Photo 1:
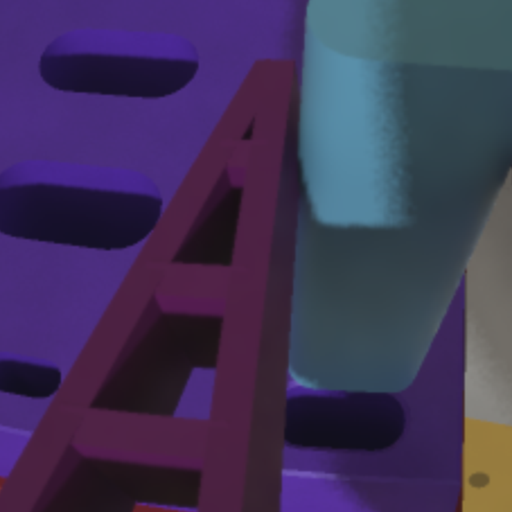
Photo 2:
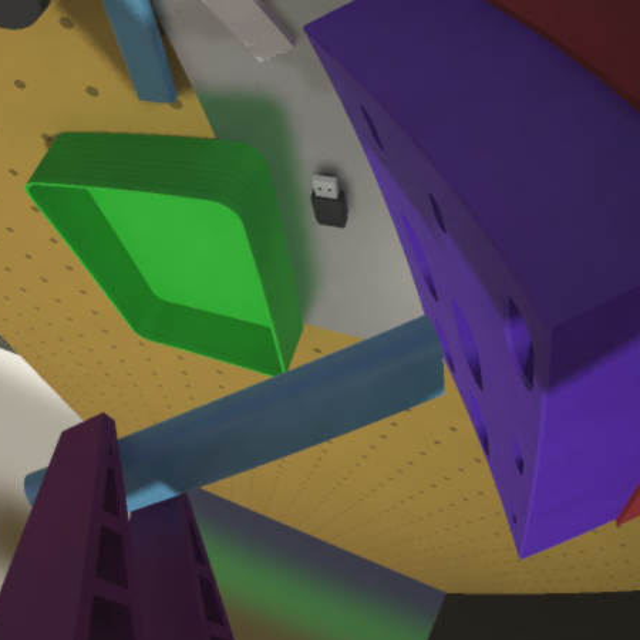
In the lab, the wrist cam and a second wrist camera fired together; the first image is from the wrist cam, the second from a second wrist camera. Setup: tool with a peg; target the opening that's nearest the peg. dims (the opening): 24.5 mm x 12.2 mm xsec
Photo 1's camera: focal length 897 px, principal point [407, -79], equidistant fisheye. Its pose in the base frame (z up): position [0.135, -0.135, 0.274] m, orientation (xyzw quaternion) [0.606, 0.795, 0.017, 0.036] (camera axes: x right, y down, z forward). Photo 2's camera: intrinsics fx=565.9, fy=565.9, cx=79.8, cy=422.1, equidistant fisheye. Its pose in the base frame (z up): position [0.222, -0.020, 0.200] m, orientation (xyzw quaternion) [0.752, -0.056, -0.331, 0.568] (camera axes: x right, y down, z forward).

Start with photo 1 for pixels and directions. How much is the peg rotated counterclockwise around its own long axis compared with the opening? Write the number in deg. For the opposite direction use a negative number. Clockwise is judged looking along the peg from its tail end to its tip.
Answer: 3

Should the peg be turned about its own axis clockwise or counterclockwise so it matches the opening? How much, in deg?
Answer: 3° clockwise

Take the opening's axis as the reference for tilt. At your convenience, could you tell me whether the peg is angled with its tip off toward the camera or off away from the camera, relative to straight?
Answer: Away

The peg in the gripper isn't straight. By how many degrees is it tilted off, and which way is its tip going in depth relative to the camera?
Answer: 5°, tip away from the camera

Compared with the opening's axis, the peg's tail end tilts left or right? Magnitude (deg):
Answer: 6° right

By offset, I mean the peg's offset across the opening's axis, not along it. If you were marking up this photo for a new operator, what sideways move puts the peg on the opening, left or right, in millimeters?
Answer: Left, 4.0 mm

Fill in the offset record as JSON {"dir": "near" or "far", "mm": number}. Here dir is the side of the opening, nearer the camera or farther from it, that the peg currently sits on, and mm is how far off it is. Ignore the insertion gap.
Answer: {"dir": "far", "mm": 2.6}

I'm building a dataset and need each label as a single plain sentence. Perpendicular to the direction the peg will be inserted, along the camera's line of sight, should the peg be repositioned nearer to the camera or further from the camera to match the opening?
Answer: It should be repositioned nearer to the camera.

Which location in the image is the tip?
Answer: [352, 365]

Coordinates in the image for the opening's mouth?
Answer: [337, 416]

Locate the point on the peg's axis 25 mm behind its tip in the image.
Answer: [365, 313]

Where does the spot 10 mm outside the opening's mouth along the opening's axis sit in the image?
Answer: [334, 398]

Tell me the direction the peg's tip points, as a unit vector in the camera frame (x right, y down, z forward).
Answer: [-0.13, 0.72, 0.69]

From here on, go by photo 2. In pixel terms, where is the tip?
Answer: [434, 356]

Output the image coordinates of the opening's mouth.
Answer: [518, 344]

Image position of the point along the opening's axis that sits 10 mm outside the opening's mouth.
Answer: [477, 363]

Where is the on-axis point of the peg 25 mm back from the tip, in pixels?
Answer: [324, 401]

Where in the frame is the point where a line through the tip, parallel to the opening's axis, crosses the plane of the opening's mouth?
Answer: [510, 322]

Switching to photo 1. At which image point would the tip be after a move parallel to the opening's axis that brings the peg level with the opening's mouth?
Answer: [357, 400]
